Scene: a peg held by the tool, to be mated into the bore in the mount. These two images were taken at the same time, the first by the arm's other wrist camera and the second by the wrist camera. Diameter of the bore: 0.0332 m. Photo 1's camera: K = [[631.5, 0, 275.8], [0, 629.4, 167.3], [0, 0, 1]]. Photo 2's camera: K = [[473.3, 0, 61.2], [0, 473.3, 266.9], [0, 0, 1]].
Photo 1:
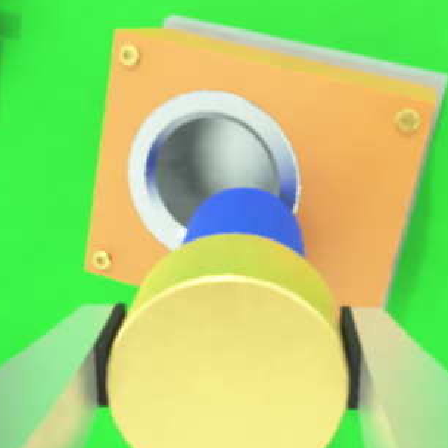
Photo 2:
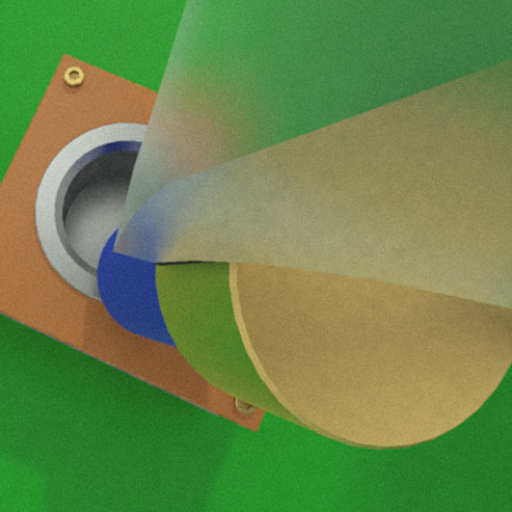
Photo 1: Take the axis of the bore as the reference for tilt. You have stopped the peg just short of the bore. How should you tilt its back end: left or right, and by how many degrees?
Left, 14°
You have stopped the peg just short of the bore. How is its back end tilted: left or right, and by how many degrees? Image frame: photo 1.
Right, 14°
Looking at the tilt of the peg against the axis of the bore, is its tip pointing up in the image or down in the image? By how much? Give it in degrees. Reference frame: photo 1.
Up, 1 deg
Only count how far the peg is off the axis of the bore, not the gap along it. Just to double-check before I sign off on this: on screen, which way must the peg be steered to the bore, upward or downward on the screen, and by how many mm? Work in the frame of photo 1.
Upward, 15 mm
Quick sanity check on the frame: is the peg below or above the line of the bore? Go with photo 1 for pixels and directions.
Below
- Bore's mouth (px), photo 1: [210, 181]
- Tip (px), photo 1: [244, 243]
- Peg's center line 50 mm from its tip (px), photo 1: [233, 342]
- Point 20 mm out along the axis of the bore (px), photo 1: [181, 201]
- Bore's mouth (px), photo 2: [127, 211]
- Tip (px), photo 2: [156, 275]
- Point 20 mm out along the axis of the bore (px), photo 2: [137, 189]
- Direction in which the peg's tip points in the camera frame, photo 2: [-0.20, 0.03, 0.98]
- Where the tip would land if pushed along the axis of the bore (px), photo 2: [154, 277]
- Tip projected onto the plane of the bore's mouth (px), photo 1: [248, 238]
